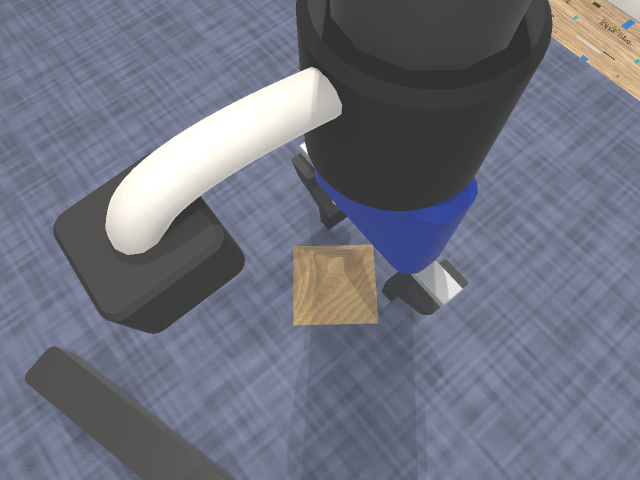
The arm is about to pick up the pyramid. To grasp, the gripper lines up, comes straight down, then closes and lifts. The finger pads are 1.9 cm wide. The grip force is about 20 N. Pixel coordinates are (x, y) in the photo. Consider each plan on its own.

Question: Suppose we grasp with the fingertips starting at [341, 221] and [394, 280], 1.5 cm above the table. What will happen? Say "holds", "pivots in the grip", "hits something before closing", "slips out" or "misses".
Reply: slips out

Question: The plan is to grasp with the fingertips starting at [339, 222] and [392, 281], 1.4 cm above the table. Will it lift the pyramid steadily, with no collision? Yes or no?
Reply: No
